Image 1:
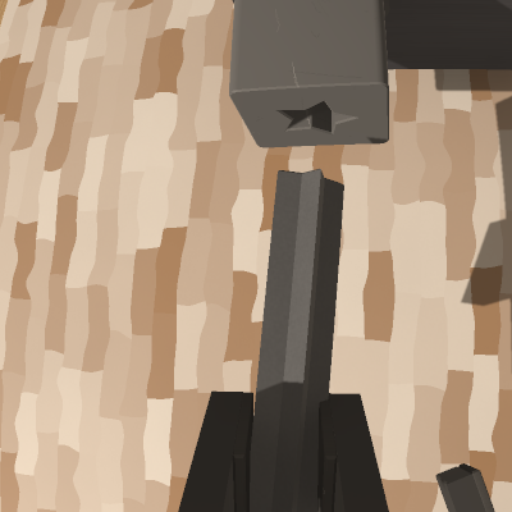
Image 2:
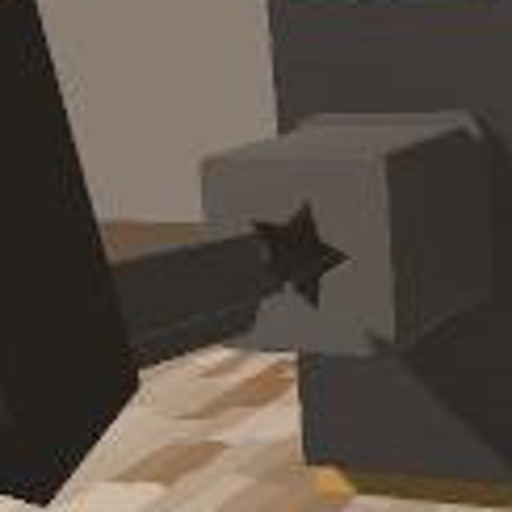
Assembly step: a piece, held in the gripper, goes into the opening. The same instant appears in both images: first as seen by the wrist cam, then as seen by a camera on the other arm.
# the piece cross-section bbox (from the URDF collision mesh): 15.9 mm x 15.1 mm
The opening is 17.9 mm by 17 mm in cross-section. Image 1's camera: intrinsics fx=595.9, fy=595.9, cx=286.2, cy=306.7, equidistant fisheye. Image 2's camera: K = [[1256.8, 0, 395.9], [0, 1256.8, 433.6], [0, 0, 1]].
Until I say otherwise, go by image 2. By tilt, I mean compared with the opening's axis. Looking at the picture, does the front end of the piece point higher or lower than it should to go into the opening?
lower

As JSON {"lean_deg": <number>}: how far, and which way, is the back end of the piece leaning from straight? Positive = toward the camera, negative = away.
{"lean_deg": -2}

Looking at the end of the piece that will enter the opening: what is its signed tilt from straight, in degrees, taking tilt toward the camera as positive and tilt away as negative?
2°

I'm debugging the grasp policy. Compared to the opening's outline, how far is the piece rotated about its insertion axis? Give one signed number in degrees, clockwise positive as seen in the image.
9°

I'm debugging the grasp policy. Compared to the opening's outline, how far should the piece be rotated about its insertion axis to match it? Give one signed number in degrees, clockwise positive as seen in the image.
-9°

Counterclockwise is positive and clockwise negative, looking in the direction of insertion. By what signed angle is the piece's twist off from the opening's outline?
-9°

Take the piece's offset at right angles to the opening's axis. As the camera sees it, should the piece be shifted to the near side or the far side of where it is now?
the near side

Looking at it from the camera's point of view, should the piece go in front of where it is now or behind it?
front

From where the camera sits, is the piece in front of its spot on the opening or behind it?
behind
